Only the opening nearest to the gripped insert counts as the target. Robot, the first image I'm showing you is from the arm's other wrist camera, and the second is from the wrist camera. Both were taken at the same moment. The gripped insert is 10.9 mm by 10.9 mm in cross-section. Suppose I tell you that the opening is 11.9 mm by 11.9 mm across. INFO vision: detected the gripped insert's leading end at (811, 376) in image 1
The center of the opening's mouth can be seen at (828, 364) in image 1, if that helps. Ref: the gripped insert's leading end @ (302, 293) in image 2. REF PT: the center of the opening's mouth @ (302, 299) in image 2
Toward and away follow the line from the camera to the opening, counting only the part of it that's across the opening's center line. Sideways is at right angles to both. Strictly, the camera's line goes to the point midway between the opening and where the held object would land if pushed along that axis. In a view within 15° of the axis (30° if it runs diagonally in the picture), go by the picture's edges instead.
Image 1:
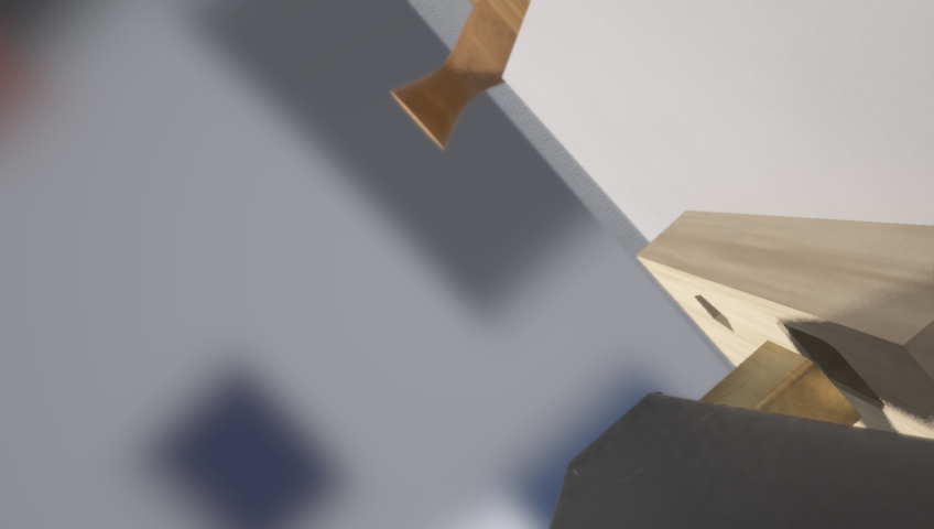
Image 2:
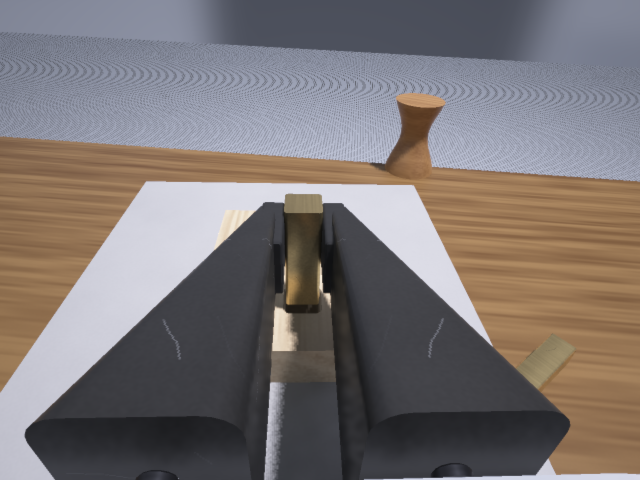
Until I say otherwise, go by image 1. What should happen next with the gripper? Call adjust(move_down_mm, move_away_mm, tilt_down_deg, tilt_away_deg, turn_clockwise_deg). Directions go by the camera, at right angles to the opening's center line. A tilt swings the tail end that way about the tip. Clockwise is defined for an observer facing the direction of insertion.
adjust(0.2, -0.3, 0, 0, 0)
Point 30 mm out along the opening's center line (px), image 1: (661, 508)
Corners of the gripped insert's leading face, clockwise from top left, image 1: (764, 338), (811, 360), (865, 420), (811, 390)
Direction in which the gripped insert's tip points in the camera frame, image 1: [0.73, -0.68, -0.07]
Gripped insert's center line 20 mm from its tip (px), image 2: (303, 246)
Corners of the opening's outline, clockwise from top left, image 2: (285, 287), (319, 287), (320, 312), (284, 312)
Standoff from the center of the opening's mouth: 2.7 mm
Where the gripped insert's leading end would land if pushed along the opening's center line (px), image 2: (302, 298)
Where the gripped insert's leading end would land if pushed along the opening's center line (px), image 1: (827, 363)
